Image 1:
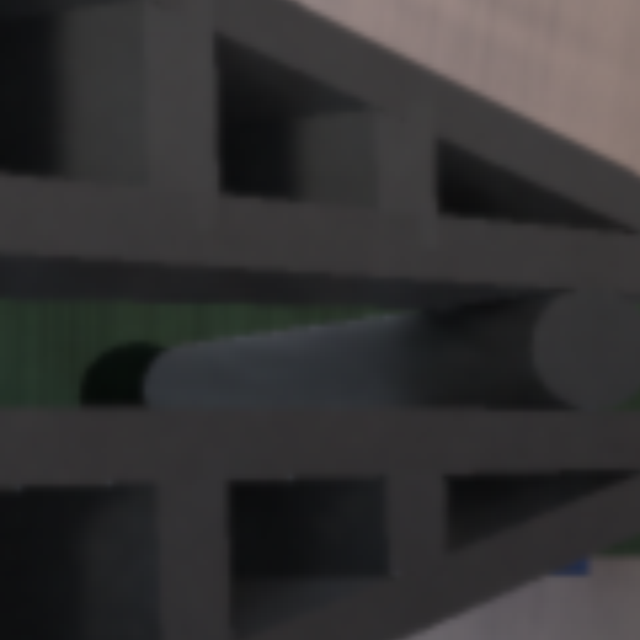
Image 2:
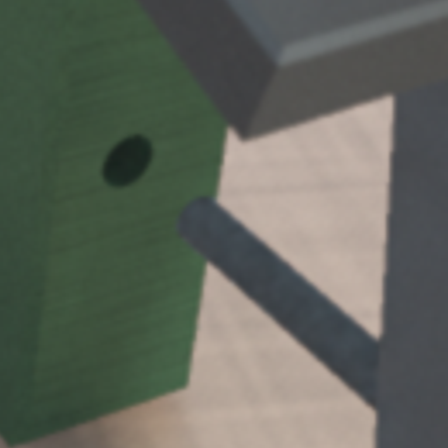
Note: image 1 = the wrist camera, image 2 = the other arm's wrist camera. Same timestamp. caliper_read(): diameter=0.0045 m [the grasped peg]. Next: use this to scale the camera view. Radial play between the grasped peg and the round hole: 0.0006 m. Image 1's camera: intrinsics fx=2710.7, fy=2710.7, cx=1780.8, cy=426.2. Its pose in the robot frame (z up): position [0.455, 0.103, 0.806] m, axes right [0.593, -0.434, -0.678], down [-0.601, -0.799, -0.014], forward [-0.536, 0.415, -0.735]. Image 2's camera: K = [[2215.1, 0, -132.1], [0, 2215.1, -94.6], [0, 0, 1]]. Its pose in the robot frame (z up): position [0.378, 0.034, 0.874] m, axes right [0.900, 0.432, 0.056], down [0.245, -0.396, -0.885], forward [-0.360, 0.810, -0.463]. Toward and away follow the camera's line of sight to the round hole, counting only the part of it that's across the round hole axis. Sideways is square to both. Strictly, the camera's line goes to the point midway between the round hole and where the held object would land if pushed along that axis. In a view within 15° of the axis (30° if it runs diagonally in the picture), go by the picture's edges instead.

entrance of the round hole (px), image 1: (140, 396)
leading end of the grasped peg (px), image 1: (196, 389)
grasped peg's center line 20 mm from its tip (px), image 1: (344, 374)
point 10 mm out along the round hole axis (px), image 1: (207, 390)
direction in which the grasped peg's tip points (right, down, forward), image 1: [-0.72, 0.02, 0.69]
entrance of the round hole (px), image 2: (127, 161)
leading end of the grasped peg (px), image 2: (197, 218)
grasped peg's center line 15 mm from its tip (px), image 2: (306, 313)
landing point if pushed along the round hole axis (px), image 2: (128, 155)
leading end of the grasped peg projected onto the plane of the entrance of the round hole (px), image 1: (126, 396)
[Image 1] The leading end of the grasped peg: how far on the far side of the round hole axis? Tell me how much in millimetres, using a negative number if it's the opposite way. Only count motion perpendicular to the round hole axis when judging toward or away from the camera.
-0.7
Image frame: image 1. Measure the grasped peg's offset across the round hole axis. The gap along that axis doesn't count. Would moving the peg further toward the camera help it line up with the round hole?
No
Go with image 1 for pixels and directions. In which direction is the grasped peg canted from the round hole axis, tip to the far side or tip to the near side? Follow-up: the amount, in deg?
1 degree to the far side
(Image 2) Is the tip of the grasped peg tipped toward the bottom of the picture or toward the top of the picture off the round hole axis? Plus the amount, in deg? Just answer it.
1 degree down
